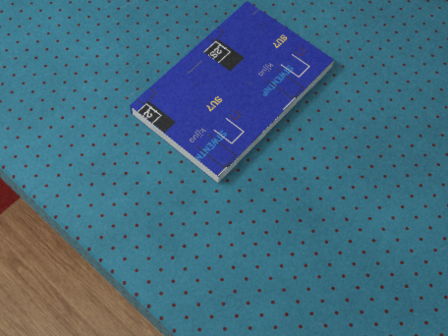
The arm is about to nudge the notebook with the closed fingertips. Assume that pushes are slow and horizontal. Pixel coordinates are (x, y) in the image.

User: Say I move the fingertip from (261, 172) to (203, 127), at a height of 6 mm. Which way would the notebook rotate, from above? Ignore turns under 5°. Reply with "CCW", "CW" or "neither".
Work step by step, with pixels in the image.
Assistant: In the image, it goes mostly left.
The center of mass is at (233, 86).
The push's line passes below the center of mass.
Pushing left, below the center of mass, turns it clockwise.
Answer: CW
